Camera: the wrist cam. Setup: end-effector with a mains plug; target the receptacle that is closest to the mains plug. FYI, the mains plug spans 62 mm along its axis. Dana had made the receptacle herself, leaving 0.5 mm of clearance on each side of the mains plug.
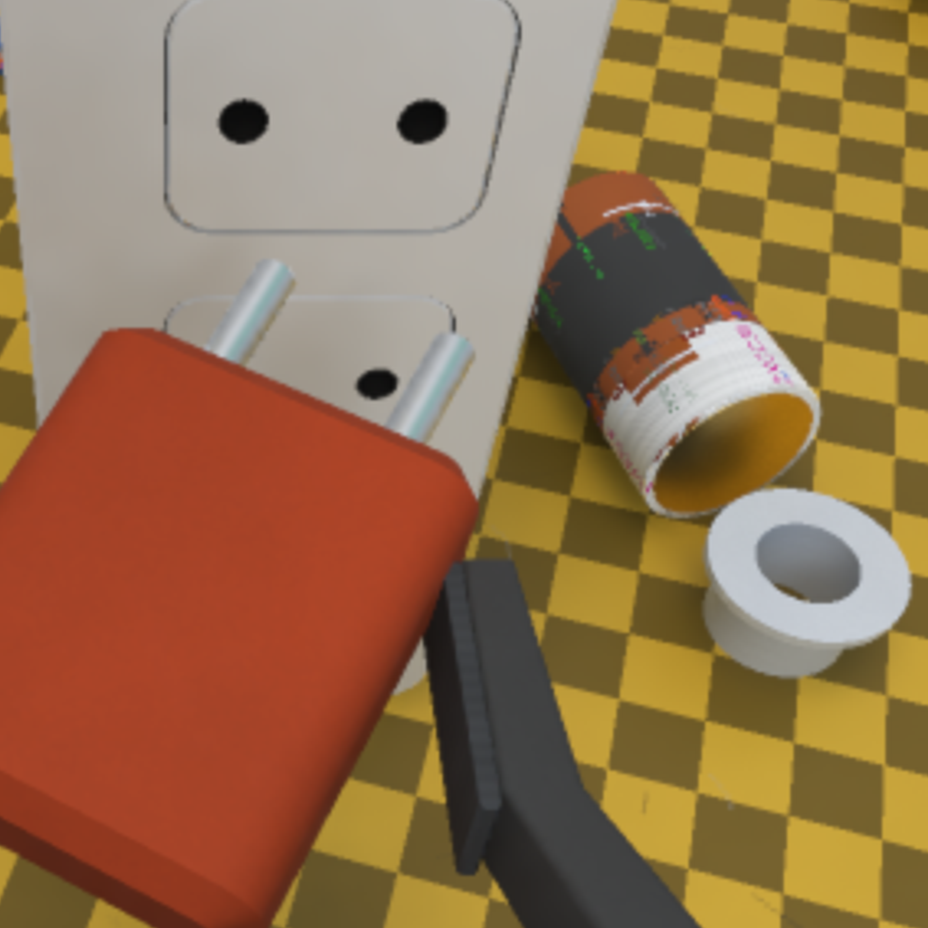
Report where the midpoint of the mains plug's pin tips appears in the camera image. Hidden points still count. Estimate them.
(366, 307)

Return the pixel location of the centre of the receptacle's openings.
(333, 122)

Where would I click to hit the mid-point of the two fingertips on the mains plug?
(157, 599)

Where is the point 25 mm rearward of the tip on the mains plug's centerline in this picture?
(246, 510)

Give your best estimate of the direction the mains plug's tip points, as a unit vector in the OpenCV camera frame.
[0.48, -0.82, 0.30]

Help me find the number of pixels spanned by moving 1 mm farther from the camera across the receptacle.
8.3

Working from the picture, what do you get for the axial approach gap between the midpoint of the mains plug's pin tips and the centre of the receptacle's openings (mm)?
26.3

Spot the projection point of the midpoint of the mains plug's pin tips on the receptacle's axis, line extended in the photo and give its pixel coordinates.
(352, 288)

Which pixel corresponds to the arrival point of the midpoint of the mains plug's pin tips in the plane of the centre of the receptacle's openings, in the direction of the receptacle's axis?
(345, 141)

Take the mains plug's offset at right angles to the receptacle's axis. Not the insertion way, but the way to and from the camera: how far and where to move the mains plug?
2.6 mm closer to the camera

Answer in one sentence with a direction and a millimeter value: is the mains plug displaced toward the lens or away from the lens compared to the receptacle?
It is displaced 2.6 mm away from the lens.

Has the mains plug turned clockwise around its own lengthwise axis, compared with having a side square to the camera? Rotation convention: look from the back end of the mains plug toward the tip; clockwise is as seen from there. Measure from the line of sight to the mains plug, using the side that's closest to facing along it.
No

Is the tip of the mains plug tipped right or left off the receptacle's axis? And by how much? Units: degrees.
31.2° right

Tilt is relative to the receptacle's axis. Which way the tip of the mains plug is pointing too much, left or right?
It points too much to the right.

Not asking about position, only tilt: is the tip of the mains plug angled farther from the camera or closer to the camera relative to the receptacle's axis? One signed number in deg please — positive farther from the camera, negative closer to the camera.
-7.5

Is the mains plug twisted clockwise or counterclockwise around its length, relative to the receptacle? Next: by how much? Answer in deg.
0.0°

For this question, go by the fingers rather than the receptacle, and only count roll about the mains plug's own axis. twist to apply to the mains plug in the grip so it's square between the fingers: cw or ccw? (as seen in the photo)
cw

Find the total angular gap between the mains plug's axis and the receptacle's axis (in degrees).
32.0
